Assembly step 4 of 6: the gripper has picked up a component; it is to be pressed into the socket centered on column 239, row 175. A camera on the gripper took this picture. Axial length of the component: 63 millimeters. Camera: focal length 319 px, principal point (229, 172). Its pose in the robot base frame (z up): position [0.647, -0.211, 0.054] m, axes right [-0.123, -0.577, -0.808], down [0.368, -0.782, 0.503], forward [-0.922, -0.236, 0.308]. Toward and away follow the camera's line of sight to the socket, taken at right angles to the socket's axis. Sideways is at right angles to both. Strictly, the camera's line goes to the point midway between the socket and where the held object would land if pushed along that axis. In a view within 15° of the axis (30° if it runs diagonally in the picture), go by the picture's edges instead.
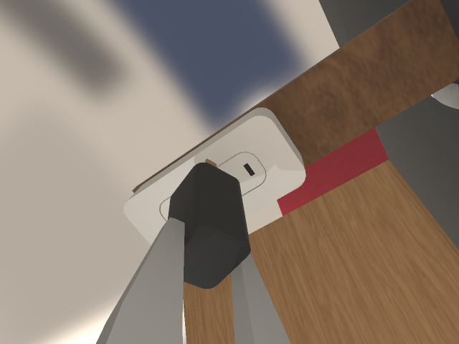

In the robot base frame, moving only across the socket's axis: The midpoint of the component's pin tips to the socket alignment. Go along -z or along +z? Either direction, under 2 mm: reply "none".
-z

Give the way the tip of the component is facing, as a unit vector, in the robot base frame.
[-0.96, 0.29, 0.03]

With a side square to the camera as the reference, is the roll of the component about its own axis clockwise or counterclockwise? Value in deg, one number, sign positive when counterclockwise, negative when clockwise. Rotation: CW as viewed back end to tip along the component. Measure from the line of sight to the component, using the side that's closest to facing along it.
-34

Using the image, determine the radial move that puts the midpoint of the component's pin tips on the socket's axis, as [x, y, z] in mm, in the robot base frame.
[0.0, -14.3, -13.1]

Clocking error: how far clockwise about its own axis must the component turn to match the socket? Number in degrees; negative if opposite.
18

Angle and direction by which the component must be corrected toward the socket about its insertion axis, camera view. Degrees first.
18° clockwise

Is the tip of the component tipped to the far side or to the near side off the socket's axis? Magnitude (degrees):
8° to the near side

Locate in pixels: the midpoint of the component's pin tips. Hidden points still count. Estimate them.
(204, 169)

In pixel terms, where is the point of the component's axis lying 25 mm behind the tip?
(204, 199)

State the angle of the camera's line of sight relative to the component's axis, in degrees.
34

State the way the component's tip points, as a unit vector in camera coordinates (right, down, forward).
[-0.07, -0.57, 0.82]

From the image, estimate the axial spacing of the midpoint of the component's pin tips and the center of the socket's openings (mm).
4

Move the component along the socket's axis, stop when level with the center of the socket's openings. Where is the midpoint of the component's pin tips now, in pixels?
(205, 167)
